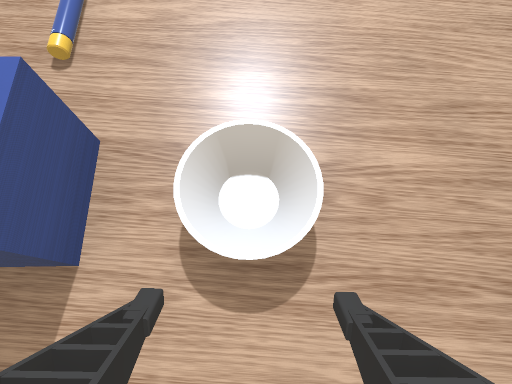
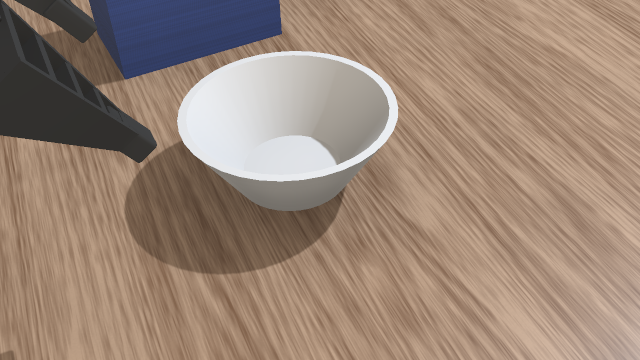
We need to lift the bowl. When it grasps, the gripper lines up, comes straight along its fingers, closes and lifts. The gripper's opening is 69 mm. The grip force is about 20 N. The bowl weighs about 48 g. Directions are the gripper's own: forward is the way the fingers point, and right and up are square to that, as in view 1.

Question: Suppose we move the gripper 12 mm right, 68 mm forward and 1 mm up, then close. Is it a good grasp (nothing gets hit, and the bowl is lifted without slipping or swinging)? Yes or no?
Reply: No

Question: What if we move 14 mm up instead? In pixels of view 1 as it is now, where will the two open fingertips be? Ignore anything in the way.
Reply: (162, 265) and (336, 268)
